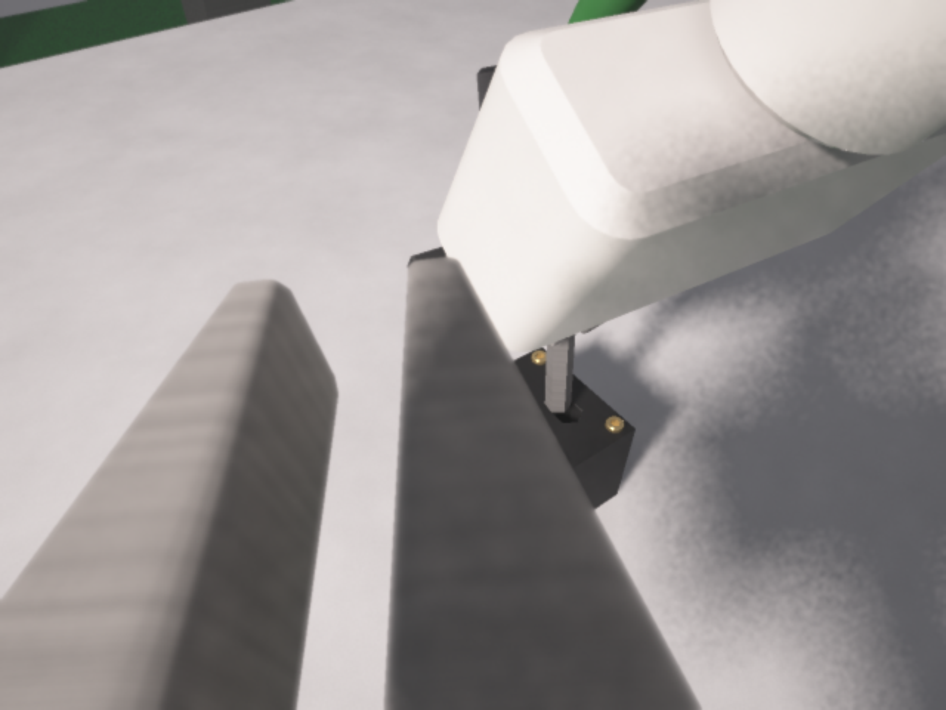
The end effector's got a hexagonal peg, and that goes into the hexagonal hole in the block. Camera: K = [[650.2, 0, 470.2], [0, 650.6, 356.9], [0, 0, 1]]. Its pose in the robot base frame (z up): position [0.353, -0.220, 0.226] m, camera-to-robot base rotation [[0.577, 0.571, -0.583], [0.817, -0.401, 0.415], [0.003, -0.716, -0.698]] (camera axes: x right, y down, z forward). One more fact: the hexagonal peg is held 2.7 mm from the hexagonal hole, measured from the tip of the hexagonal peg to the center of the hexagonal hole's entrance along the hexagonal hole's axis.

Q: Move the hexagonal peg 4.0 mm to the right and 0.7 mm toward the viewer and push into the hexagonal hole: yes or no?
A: No. Swing the hexagonal peg's tail end 4 deg to the right and 3 deg toward the viewer, pivoting on its tip. Turn it 11 deg anticlockwise, as seen from its tail end. Then make that move, and guide it straight in.
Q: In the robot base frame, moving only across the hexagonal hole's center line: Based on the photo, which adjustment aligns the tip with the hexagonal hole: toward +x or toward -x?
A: +x
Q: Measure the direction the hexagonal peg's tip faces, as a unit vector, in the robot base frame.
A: [0.09, 0.00, -1.00]
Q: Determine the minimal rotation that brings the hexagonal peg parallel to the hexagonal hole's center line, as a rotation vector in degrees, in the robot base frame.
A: [0, 5, 0]
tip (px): (557, 404)
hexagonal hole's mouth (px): (567, 412)
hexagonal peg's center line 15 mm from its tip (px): (559, 373)
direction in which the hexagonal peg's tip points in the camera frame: [0.05, 0.76, 0.64]
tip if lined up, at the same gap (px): (568, 407)
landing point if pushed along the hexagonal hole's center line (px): (557, 408)
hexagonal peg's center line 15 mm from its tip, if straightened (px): (561, 376)
